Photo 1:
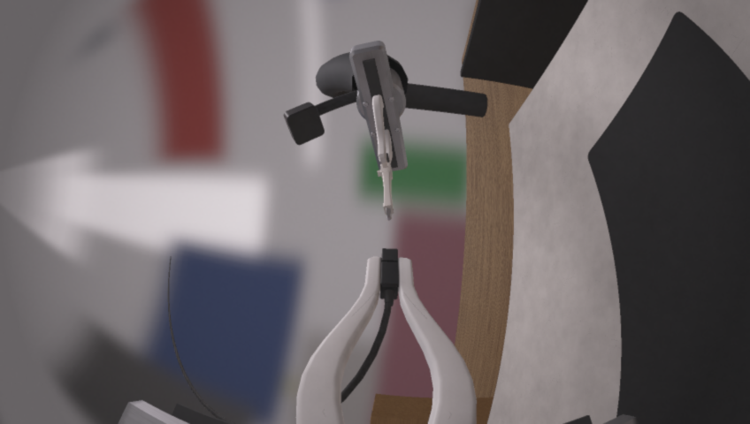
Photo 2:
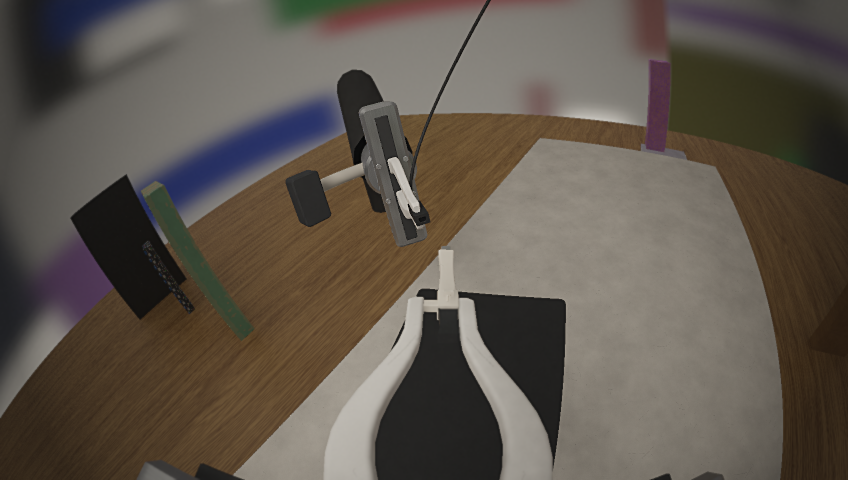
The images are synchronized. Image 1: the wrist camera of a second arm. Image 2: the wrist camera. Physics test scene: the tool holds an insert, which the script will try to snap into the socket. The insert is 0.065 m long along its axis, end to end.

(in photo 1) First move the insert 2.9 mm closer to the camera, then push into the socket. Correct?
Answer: Not yet. Swing the insert's rear end 2° right and 16° farther from the camera, pivoting on its tip. Turn it 13° counterclockwise, as seen from its rear end. Then make that move, and slide it straight in.
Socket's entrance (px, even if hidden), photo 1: [389, 256]
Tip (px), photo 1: [389, 218]
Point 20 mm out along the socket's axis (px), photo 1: [389, 232]
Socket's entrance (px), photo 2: [422, 219]
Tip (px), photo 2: [445, 247]
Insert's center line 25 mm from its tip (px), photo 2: [446, 274]
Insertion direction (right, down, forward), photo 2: [-0.24, -0.45, 0.86]
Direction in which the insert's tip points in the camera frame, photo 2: [0.04, -0.47, 0.88]
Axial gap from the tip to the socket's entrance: 39.4 mm
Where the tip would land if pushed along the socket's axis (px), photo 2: [426, 217]
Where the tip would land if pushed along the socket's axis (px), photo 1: [388, 261]

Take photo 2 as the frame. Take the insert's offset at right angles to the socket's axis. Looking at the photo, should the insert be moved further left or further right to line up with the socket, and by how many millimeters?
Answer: Further left, 2.8 mm

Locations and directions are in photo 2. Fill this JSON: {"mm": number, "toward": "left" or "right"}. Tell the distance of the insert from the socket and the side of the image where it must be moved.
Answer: {"mm": 2.8, "toward": "left"}
